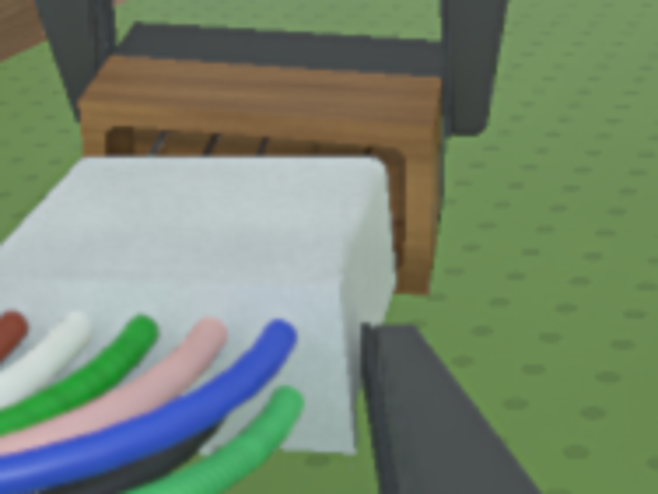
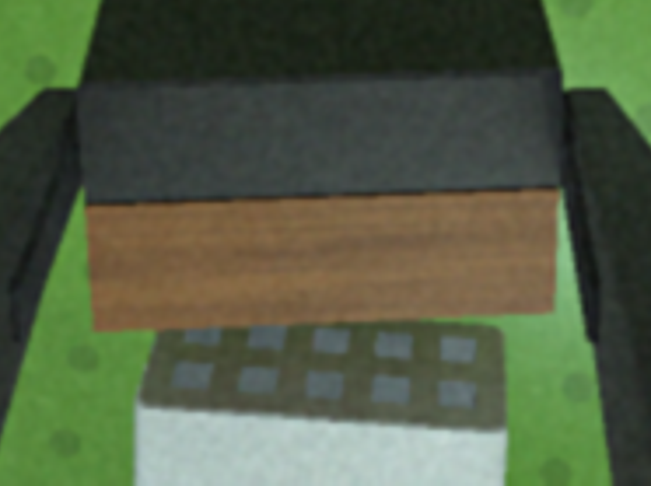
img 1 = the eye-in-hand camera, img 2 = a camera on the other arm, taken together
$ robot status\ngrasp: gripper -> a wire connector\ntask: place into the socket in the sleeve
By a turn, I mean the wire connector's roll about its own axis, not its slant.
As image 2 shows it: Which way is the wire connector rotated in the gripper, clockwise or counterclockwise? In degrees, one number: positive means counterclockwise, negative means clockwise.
-5
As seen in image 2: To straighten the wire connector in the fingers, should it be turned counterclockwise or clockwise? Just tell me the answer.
Counterclockwise
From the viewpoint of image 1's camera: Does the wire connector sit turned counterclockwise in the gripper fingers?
Yes
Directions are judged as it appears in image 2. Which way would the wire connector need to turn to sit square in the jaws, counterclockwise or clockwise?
Counterclockwise
